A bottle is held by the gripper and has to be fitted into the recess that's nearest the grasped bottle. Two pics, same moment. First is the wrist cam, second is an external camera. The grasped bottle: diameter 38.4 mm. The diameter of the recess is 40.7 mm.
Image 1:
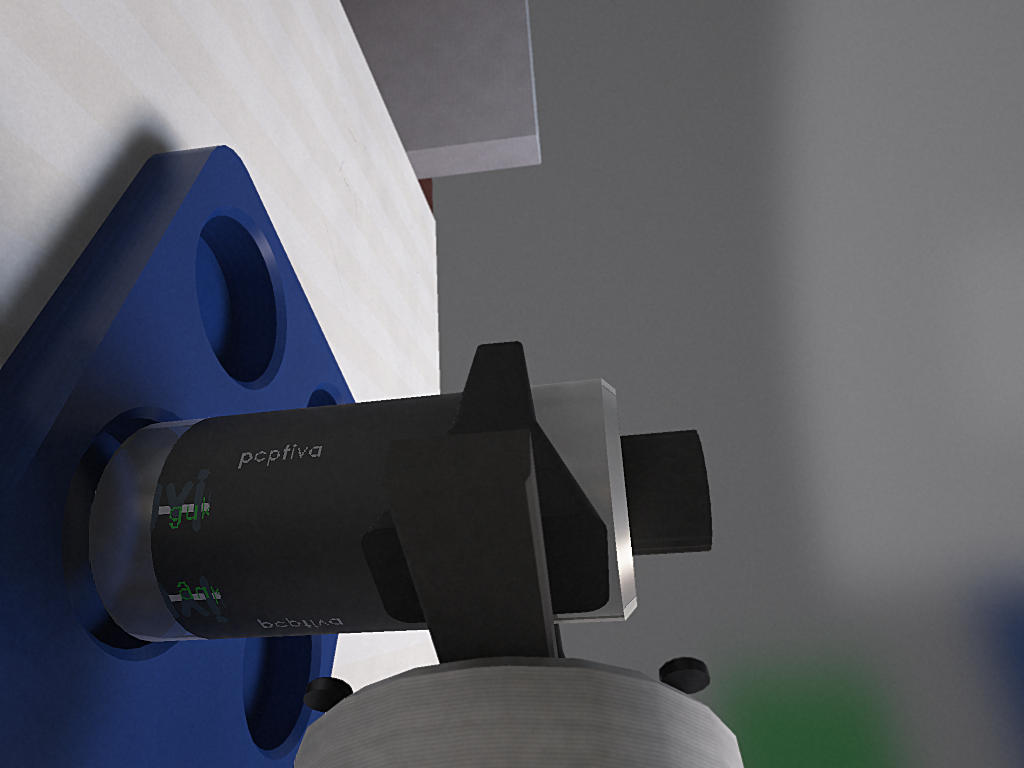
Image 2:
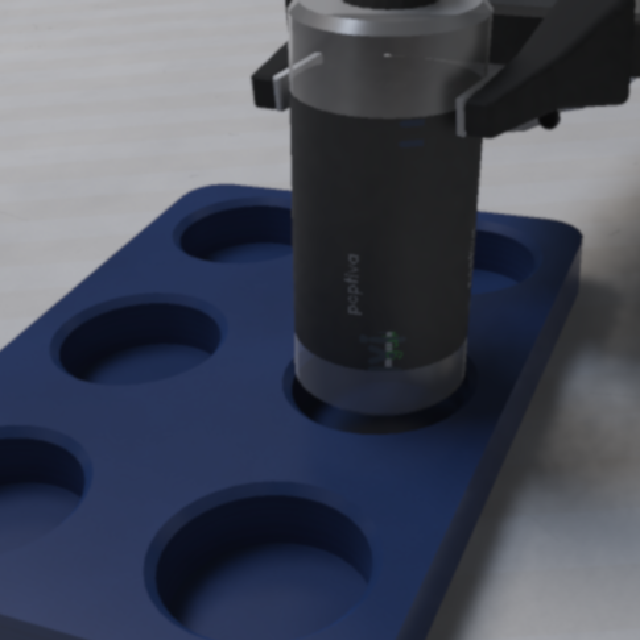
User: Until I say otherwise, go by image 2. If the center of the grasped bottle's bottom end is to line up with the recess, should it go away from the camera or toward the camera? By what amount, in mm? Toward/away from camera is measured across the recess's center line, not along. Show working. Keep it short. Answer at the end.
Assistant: Image 2: leading end at x=379, y=373, recess at x=379, y=377
Image 1: leading end at x=160, y=528, recess at x=155, y=528
Let g be the gap along the axis, d the offset away from image 2's camera, and s the offset to the right in image 2
s ≈ 0.1 mm
In image 2 it looks 1.0 mm out along the axis: 0.84 g + 0.55 d = 1.0
In image 1 it looks 0.1 mm across the axis (down is positive): 0.98 d - 0.2 s = 0.1
Solving: g = 1.1 mm, d = 0.1 mm
=> Toward, 0.1 mm
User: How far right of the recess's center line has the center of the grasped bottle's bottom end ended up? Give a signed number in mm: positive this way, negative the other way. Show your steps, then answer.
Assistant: Leading end at x=379, y=373, recess at x=379, y=377
Gap along the axis ≈ 1.1 mm
Pushed straight in, it lands at x=379, y=376
Its miss has a component of 0.3 px right
Scale that way ≈ 4.39 px/mm
Offset = 0.3 / 4.39 = 0.1 mm
=> 0.1
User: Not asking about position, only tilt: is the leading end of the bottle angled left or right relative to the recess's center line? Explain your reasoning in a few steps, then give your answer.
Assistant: Leading end at x=379, y=373
50 mm back along its center line: x=385, y=165
If it were straight, that would be at x=372, y=167
The difference has a component of 12.9 px right
At about 4.94 px/mm, that's 12.9 / 4.94 = 2.6 mm
Its rear end leans asin(2.6 / 50) = 3° that way, so its leading end points left
=> Left
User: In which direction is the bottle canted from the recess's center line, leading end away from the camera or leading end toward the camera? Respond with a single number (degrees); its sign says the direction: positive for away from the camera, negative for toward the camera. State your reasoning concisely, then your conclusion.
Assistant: Leading end at x=379, y=373
50 mm back along its center line: x=385, y=165
If it were straight, that would be at x=372, y=167
The difference has a component of 1.1 px away from the camera
At about 1.91 px/mm, that's 1.1 / 1.91 = 0.6 mm
Its rear end leans asin(0.6 / 50) = 1° that way, so its leading end points toward the camera
=> -1
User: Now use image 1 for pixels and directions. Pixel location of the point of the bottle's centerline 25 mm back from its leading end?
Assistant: x=289, y=519
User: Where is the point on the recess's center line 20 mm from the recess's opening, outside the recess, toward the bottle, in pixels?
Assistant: x=260, y=520
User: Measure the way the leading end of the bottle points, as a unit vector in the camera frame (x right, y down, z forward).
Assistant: [-0.98, 0.10, 0.15]
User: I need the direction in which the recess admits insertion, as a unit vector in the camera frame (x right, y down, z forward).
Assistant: [-0.99, 0.09, 0.10]
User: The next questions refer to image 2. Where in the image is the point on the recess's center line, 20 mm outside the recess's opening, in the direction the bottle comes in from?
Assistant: x=376, y=300
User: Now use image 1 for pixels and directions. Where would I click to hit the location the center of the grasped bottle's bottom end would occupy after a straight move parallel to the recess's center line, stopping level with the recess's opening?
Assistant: x=155, y=529
